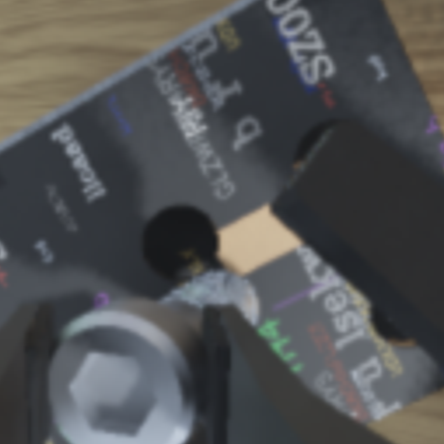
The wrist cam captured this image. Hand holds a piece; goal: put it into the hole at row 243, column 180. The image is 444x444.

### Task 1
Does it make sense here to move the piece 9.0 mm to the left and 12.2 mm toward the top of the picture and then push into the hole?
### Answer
No. Swing the piece's back end 18° to the right, pivoting on its tip. Then make that move, and push it straight in.
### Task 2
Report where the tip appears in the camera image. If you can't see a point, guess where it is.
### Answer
(222,306)
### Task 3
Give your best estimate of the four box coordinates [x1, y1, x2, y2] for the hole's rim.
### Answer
[141, 204, 220, 282]
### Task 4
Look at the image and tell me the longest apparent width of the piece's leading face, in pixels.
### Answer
70 px
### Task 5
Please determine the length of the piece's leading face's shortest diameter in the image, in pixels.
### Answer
66 px
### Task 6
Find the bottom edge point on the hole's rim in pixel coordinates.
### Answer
(179,282)
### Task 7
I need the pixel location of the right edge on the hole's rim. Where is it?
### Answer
(220,244)
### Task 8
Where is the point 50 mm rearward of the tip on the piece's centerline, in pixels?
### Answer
(132,379)
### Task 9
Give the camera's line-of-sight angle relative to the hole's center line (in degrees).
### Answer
11°
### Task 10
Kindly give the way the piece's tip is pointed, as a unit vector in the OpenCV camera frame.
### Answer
[0.39, -0.28, 0.88]
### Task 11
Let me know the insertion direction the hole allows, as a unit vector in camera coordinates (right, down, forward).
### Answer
[0.09, -0.31, 0.95]
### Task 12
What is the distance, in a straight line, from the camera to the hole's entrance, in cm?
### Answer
18.5 cm
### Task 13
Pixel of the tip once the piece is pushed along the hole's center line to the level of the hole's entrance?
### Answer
(222,302)
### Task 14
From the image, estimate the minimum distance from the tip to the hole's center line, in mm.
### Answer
15.2 mm
